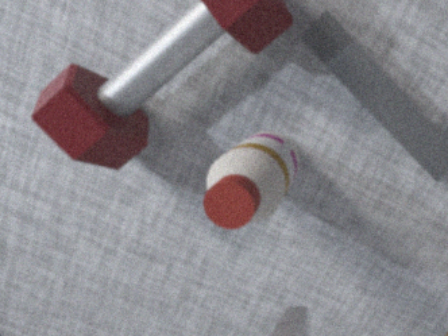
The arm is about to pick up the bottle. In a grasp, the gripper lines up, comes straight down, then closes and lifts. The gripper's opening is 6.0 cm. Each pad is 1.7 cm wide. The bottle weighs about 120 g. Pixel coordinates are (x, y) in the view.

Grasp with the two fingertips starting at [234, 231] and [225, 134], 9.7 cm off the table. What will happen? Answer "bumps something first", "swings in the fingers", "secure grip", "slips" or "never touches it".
secure grip
